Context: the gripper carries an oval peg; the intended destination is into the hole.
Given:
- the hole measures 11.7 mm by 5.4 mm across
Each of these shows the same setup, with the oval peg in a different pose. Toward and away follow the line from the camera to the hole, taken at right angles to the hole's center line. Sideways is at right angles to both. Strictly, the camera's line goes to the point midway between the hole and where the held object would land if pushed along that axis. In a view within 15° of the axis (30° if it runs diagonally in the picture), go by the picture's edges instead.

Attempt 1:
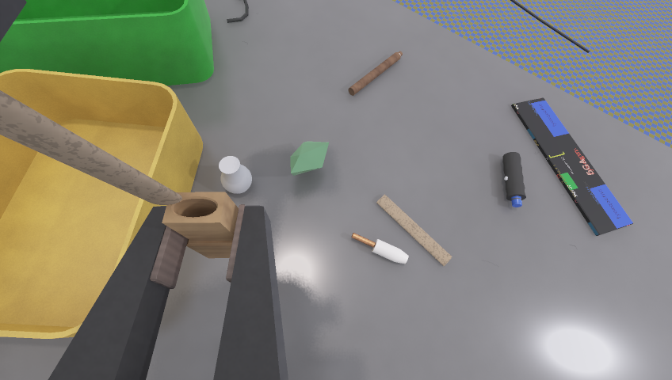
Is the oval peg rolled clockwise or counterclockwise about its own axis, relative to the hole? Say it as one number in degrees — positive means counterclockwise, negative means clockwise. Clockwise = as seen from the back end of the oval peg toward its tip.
-4
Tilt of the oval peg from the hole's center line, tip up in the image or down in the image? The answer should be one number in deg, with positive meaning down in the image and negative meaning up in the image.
-6

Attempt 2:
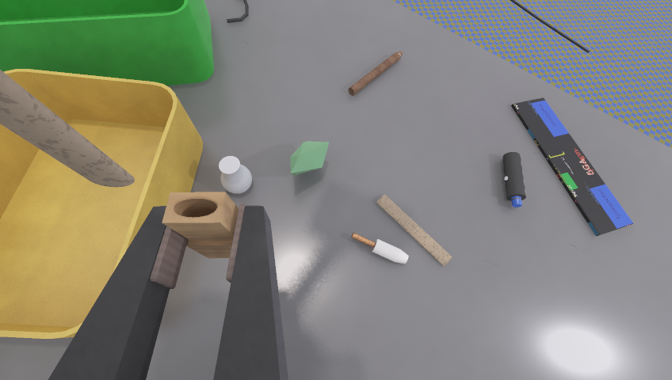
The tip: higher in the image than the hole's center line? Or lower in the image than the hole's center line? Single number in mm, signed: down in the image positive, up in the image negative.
6
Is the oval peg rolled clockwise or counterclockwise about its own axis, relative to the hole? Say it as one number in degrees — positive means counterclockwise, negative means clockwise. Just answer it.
-9
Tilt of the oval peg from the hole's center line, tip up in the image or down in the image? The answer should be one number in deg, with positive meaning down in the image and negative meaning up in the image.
1
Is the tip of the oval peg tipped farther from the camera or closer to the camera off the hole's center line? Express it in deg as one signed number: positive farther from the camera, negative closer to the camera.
2

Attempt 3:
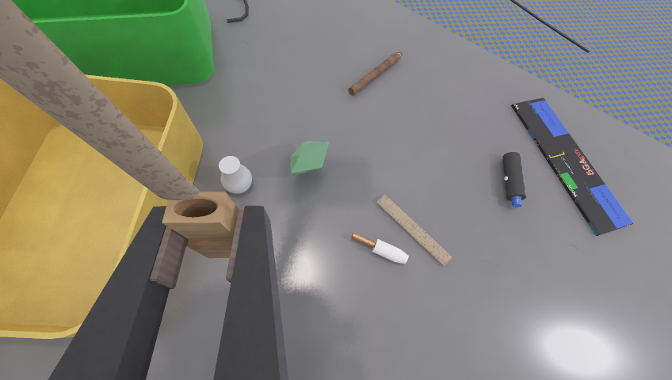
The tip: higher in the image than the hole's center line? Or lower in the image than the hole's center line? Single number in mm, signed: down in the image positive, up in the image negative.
0
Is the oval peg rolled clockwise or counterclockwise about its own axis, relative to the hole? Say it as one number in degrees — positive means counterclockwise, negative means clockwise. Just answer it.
0
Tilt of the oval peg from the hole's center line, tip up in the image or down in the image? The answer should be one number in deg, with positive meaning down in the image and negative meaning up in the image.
0
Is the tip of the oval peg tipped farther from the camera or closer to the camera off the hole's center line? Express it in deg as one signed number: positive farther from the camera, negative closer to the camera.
0

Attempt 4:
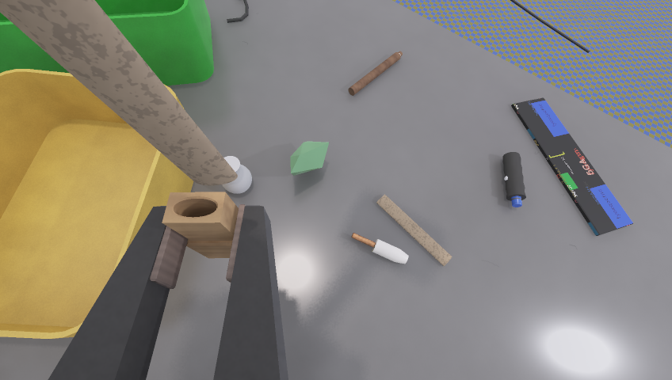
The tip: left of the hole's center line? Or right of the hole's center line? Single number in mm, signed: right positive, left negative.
8
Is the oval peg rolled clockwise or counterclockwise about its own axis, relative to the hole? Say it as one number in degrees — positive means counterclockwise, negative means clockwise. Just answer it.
0
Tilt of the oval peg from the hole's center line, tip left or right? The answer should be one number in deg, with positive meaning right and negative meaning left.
3
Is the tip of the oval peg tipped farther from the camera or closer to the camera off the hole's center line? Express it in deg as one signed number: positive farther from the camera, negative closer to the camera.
-4
